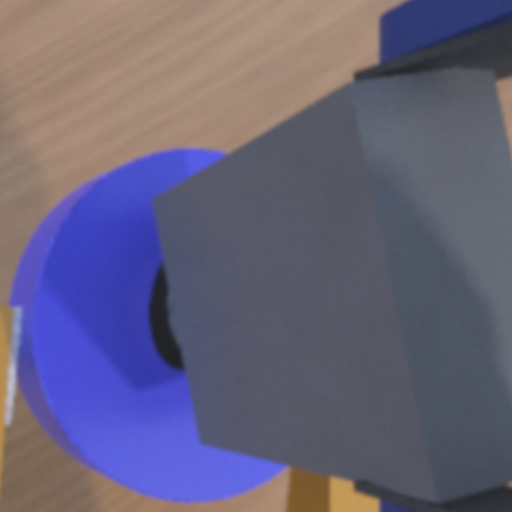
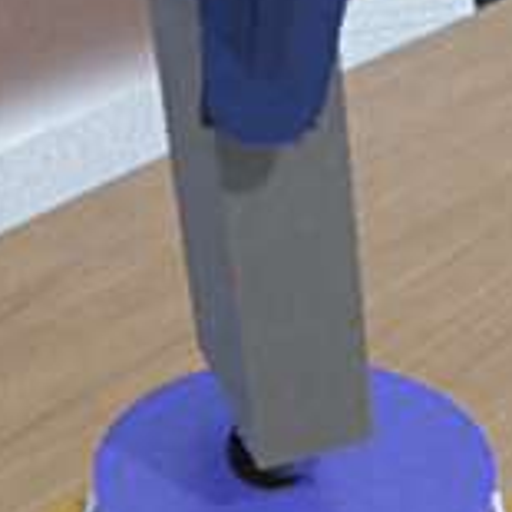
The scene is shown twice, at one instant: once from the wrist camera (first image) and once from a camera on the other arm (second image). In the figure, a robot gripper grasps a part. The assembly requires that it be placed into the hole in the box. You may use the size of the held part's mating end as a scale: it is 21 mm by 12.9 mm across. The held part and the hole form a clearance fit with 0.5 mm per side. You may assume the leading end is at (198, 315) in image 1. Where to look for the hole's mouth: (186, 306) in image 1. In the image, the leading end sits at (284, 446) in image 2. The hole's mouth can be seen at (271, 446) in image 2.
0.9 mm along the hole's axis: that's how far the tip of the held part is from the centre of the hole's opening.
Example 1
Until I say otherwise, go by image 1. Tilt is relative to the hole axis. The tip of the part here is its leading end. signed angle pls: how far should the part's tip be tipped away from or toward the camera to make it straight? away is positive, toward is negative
-5°
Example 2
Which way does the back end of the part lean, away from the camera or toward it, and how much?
Toward the camera, 5 degrees.
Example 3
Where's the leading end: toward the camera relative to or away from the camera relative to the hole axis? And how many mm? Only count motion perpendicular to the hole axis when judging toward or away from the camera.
1.8 mm away
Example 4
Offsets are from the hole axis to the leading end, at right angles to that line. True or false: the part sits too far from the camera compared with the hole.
True
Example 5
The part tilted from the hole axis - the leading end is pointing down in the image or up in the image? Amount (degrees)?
3° down
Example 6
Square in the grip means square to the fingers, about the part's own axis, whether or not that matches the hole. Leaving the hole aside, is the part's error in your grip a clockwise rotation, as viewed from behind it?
No
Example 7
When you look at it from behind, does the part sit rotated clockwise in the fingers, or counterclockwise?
counterclockwise
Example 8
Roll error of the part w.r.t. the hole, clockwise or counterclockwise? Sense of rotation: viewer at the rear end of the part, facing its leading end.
counterclockwise
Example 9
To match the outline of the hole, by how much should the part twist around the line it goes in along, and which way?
Clockwise, 17°.
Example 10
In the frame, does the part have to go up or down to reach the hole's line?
It has to go up in the frame.
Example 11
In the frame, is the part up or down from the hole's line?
It's down from the line in the frame.
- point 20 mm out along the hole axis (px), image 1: (246, 305)
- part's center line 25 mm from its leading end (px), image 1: (264, 305)
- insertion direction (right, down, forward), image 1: [-0.33, 0.04, 0.94]
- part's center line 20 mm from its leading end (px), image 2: (269, 327)
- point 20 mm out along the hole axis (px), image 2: (270, 330)
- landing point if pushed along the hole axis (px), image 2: (284, 451)
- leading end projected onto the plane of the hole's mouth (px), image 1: (195, 315)
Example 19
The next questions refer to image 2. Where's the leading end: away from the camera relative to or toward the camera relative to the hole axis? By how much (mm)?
1.2 mm toward
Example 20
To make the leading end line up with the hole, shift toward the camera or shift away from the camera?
away
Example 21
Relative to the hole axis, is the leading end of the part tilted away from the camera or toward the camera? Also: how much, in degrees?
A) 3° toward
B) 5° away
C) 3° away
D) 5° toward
A
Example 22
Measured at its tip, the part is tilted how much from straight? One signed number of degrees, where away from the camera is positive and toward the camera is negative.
-3°
